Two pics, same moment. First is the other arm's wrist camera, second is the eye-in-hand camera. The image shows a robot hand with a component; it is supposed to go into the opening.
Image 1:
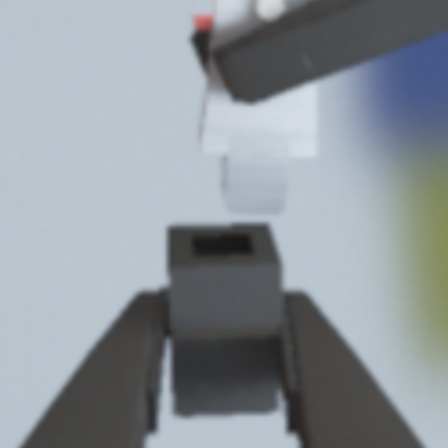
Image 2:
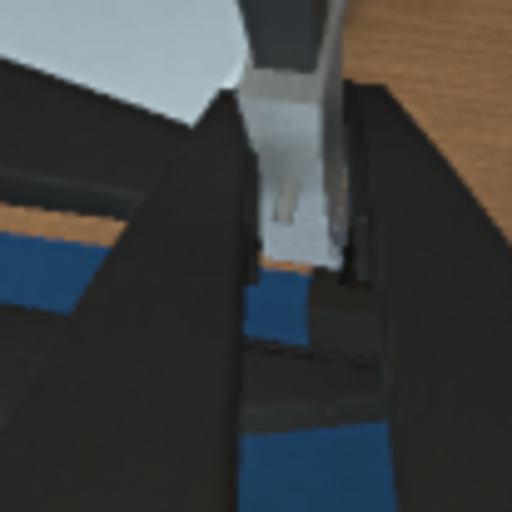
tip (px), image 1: (251, 205)
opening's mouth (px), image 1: (221, 243)
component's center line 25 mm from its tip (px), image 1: (265, 12)
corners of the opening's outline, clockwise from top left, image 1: (190, 233), (248, 231), (254, 254), (193, 256)
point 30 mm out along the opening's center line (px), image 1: (220, 28)
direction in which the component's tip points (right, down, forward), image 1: [-0.05, 0.94, 0.34]
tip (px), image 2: (312, 239)
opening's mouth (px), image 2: (376, 258)
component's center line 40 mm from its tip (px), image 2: (292, 31)
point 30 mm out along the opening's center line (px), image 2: (378, 108)
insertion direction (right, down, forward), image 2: [0.04, 0.70, 0.71]
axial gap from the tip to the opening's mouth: 8.2 mm
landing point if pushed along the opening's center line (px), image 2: (314, 275)
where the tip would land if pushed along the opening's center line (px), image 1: (251, 263)
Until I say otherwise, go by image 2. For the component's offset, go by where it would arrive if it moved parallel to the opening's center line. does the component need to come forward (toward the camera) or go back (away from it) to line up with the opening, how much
back, 2.3 mm
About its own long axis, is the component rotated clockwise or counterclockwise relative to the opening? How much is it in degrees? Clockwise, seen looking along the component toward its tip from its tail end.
clockwise, 2 degrees
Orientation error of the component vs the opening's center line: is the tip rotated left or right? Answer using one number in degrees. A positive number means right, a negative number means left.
1
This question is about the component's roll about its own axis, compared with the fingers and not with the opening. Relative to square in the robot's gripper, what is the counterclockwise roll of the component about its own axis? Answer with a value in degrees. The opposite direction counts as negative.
-12
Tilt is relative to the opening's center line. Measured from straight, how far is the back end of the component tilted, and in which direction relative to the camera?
3°, toward the camera
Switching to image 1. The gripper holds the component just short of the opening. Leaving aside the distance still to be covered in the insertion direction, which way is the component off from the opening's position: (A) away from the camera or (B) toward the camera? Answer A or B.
B
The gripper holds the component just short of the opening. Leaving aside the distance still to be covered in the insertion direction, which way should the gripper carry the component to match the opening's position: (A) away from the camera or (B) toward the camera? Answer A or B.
A
